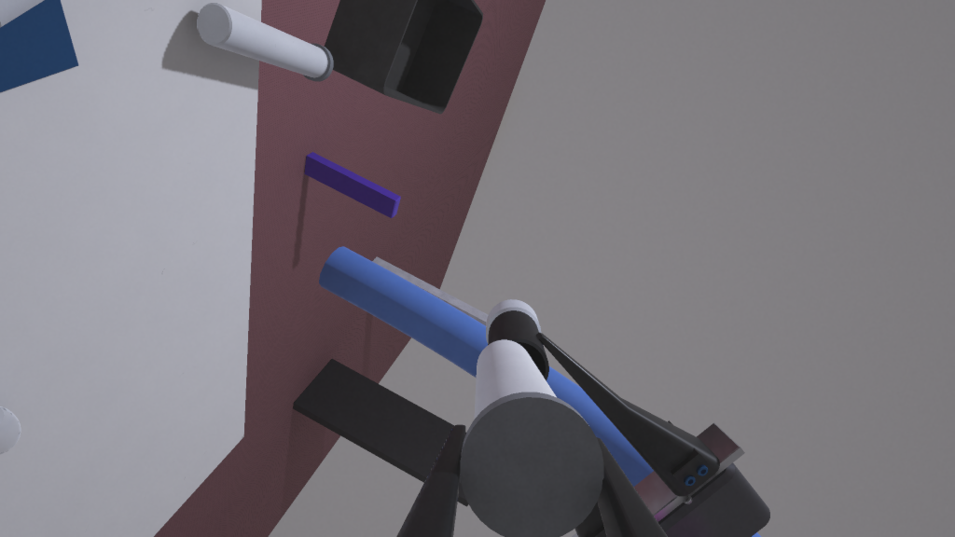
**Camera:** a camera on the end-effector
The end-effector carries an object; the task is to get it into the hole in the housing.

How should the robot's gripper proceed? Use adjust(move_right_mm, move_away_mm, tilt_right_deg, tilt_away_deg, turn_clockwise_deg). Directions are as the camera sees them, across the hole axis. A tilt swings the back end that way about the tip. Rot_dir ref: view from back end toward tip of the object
adjust(5.8, 3.0, -2, 9, 0)
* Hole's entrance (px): (517, 368)
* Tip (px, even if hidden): (504, 367)
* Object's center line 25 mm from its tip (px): (507, 378)
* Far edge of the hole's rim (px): (520, 395)
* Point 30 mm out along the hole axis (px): (521, 395)
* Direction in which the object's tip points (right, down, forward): [0.01, 0.02, 1.00]
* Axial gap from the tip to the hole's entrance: 5.1 mm
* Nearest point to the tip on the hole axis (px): (518, 372)
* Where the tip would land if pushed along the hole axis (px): (504, 363)
